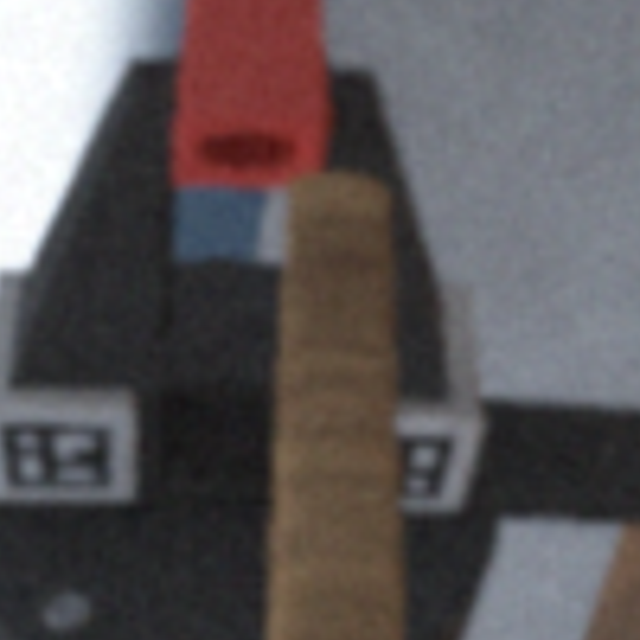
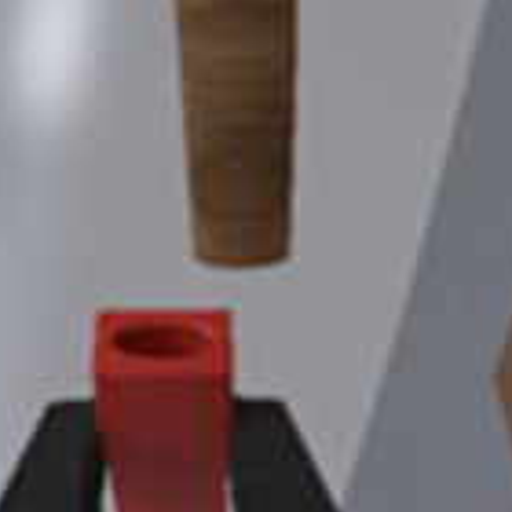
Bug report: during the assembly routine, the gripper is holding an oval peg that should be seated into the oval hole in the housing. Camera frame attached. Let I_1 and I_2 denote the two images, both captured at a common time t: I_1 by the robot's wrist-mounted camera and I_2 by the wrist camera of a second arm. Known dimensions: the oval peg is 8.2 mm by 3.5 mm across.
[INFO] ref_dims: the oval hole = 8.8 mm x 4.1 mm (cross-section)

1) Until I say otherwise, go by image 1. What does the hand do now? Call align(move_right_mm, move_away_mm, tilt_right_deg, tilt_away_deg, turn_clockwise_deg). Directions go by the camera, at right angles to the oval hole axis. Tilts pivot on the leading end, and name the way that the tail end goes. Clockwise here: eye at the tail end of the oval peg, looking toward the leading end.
align(-7.1, 1.6, 2, 0, -2)
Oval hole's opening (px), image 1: (251, 154)
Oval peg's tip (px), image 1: (339, 188)
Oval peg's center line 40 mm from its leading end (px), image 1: (337, 567)
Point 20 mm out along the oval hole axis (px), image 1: (250, 304)
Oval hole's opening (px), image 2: (162, 338)
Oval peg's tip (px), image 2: (241, 257)
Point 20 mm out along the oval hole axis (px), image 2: (152, 160)
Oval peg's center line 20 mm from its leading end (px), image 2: (237, 52)
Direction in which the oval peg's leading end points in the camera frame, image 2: [0.06, 0.59, 0.81]
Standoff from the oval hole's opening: 8 mm
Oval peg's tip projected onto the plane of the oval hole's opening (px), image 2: (239, 317)
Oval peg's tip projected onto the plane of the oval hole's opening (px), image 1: (335, 135)
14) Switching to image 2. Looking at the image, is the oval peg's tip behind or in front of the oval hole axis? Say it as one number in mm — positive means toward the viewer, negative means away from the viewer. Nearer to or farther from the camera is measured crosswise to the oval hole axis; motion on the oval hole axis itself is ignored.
-2
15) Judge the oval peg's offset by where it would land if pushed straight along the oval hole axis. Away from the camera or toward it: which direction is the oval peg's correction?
Toward the camera.
